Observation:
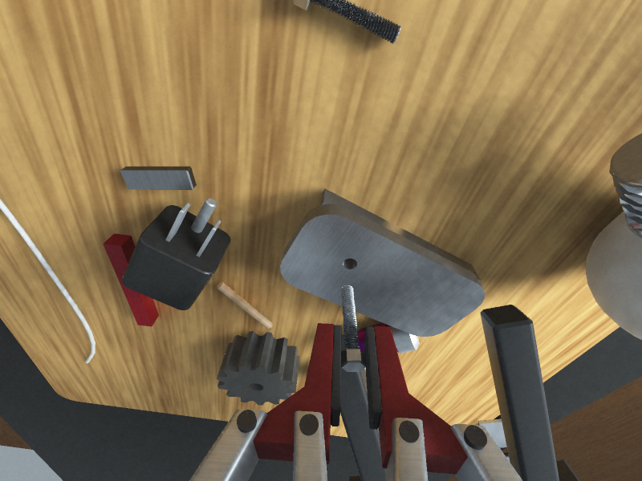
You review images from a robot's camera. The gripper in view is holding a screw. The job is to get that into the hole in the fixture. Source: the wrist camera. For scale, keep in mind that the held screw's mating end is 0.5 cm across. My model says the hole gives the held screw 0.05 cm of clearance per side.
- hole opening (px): (350, 263)
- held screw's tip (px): (347, 288)
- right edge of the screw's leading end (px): (353, 288)
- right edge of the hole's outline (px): (357, 263)
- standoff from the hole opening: 9.9 mm
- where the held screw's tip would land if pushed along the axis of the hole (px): (346, 272)
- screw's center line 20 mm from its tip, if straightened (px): (348, 330)
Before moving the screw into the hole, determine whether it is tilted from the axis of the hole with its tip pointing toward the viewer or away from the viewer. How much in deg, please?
6 degrees toward
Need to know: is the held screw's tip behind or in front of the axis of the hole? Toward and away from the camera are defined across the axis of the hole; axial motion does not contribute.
behind
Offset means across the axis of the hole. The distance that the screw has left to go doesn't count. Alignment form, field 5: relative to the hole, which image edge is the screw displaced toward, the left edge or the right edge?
Left edge
